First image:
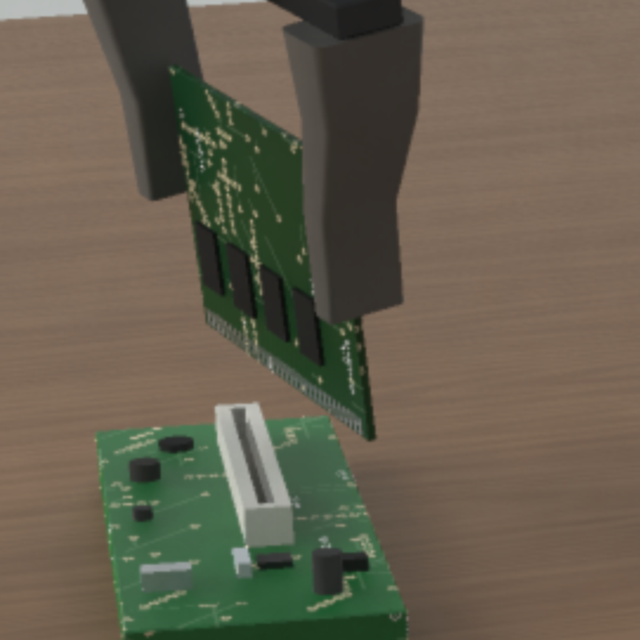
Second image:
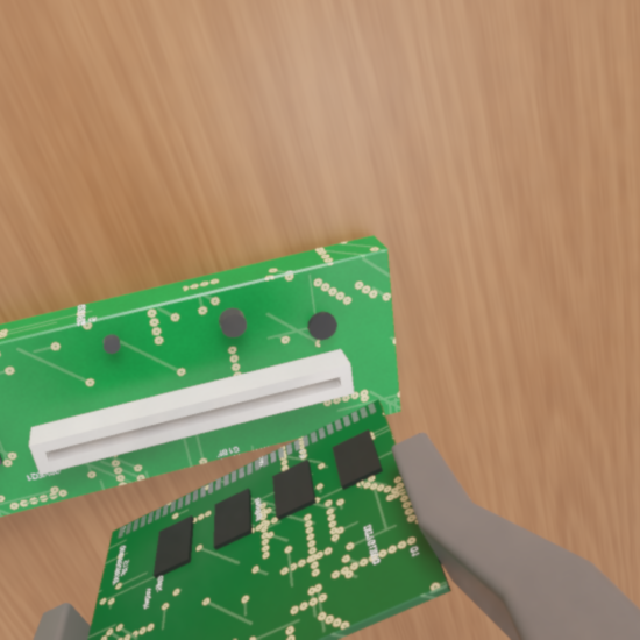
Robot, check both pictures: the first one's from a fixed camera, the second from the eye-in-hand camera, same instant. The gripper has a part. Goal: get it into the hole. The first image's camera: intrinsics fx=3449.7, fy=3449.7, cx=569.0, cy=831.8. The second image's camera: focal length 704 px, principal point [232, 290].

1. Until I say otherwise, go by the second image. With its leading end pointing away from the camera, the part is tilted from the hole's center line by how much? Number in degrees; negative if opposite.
5
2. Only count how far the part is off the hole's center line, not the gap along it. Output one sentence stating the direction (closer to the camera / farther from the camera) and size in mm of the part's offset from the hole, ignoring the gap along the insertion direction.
The part is 8 mm farther from the camera.
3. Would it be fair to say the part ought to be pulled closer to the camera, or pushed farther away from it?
pulled
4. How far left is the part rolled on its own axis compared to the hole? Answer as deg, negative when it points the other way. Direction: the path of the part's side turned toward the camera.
20
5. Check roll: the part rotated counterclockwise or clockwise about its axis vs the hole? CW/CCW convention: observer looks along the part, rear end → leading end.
counterclockwise
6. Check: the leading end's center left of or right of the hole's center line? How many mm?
right, 7 mm
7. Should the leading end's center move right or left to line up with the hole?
left
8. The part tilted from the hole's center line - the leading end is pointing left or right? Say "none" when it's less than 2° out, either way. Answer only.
right
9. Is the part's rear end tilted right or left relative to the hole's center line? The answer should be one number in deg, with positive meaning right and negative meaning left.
-10
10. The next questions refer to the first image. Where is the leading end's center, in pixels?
[288, 380]
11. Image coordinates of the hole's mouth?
[251, 453]
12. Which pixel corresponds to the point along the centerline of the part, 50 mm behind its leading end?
[253, 124]
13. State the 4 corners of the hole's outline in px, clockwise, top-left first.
[230, 408], [245, 407], [274, 502], [258, 503]
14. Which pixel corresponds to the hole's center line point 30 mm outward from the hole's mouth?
[241, 294]
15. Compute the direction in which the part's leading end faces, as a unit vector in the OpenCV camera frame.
[0.08, 0.85, 0.52]
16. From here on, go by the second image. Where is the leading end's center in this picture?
[241, 470]
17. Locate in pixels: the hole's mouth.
[196, 418]
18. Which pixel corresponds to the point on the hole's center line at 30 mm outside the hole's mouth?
[217, 507]
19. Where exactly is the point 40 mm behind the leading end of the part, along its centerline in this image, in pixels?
[244, 612]
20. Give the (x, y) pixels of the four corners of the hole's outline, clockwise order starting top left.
[45, 452], [339, 376], [341, 386], [49, 462]
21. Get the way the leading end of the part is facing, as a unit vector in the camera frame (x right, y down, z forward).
[0.00, -0.37, 0.93]
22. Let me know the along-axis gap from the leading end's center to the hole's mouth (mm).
12 mm
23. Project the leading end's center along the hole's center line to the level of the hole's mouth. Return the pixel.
[232, 438]
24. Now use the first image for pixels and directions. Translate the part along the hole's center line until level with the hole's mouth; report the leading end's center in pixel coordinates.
[291, 440]
